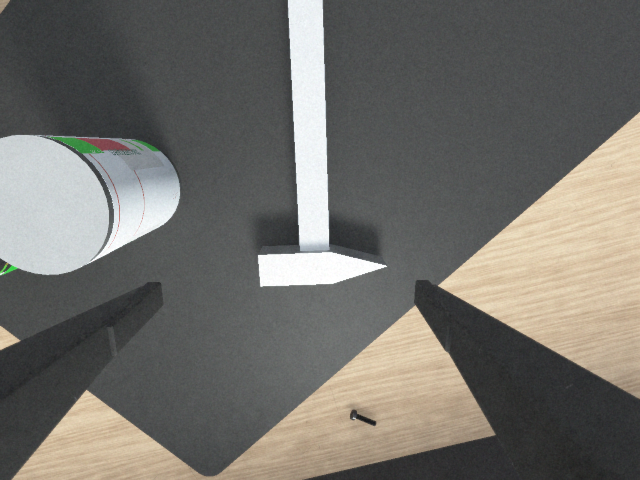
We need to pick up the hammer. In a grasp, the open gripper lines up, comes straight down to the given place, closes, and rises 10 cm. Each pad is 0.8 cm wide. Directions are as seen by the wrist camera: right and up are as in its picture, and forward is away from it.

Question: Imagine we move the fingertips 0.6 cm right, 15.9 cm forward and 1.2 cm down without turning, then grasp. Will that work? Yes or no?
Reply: No

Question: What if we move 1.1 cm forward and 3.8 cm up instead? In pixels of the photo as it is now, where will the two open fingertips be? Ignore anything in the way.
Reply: [173, 203] and [407, 203]

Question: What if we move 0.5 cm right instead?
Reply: [173, 293] and [425, 291]
